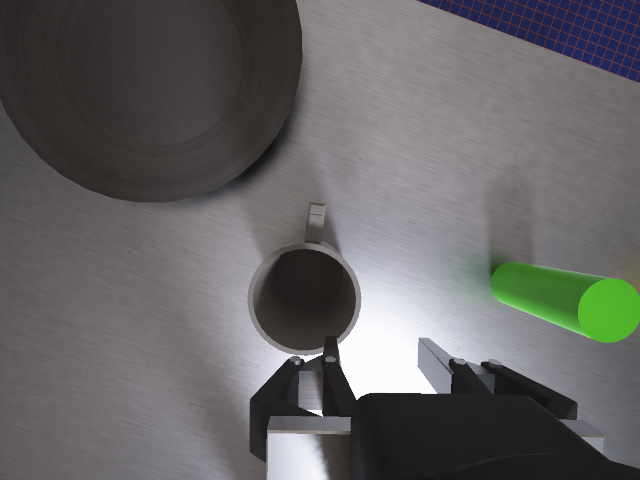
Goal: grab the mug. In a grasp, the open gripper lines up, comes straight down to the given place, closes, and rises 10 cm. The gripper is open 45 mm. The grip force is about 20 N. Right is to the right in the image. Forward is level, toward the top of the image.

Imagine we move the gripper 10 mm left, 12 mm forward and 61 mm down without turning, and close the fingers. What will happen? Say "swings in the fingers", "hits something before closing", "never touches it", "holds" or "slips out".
holds

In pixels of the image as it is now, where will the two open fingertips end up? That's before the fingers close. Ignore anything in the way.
(317, 297) and (373, 298)

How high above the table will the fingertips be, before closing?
42 mm

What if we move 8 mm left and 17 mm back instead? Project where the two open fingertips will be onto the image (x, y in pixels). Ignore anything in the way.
(321, 381) and (403, 382)

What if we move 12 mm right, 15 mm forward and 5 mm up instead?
(359, 327) and (444, 329)

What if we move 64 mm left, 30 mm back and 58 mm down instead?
(250, 350) and (306, 351)
